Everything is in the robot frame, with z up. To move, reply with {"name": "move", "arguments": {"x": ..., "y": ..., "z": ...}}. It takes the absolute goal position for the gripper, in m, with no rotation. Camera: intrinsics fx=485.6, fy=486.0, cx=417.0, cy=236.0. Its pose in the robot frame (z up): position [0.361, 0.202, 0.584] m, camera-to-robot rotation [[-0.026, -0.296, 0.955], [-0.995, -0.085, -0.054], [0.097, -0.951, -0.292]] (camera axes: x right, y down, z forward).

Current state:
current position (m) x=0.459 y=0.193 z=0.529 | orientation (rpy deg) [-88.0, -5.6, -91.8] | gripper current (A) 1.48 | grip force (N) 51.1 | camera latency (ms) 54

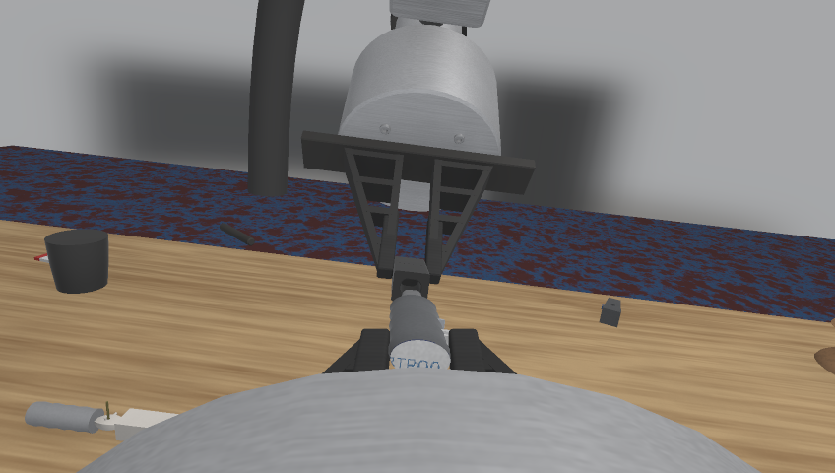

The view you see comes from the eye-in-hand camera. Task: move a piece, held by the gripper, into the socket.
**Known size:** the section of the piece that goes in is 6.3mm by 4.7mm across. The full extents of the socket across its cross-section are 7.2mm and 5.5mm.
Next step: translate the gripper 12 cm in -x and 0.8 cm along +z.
{"name": "move", "arguments": {"x": 0.339, "y": 0.193, "z": 0.537}}
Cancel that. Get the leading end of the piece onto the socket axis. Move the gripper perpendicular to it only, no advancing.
{"name": "move", "arguments": {"x": 0.459, "y": 0.193, "z": 0.529}}
